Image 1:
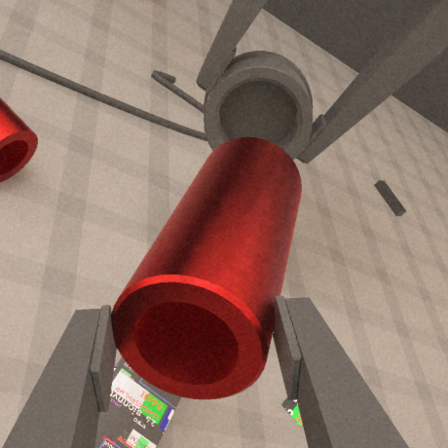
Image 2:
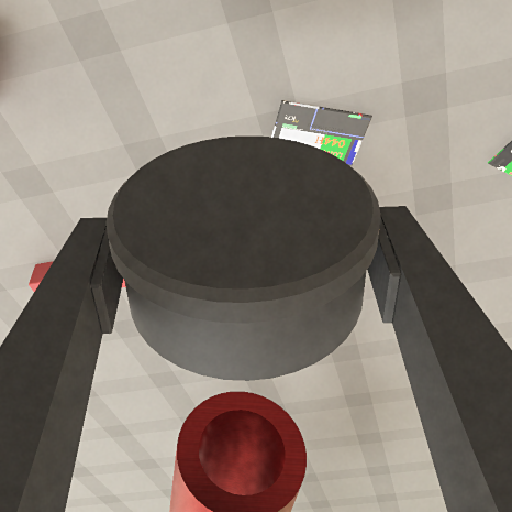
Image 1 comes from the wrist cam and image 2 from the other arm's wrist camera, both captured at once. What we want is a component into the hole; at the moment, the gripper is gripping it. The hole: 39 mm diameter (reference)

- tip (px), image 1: (250, 187)
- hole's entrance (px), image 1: (257, 123)
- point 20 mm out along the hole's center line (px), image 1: (258, 139)
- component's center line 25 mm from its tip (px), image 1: (237, 218)
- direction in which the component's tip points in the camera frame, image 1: [0.22, -0.56, 0.80]
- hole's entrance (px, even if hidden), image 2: (245, 284)
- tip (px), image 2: (242, 450)
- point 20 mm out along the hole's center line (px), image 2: (248, 344)
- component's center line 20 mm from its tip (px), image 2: (234, 482)
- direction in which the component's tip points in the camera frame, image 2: [0.13, -0.79, -0.60]
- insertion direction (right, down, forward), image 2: [-0.03, -0.83, -0.55]
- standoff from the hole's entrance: 67.8 mm
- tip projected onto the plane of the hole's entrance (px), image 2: (233, 279)
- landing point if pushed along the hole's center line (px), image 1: (250, 123)

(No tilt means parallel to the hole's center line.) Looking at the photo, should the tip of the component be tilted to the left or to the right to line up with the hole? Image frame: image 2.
To the left.

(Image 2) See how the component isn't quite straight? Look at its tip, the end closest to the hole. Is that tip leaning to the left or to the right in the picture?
Right

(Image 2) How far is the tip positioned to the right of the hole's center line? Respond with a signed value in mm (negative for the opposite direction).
-2.9

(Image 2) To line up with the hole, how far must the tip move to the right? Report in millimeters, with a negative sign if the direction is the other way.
+2.9

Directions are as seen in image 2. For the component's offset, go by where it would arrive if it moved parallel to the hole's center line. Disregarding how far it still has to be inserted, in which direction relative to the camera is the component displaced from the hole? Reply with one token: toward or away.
away

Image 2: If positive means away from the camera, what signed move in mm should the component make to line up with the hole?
-1.9 mm

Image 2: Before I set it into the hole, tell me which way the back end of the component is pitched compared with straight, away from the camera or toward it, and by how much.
Away from the camera by 4°

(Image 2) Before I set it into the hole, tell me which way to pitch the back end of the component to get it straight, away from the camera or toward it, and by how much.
Toward the camera by 4°

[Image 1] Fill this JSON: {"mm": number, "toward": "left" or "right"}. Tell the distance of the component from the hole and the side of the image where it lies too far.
{"mm": 3.4, "toward": "left"}

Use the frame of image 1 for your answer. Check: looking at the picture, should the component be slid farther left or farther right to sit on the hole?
Farther right

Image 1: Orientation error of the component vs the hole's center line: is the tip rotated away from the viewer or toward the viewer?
away

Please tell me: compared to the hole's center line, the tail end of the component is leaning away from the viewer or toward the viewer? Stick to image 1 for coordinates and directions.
toward

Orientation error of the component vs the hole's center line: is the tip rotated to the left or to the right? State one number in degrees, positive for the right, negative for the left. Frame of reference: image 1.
+9

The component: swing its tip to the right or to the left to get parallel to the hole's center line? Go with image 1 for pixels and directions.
left
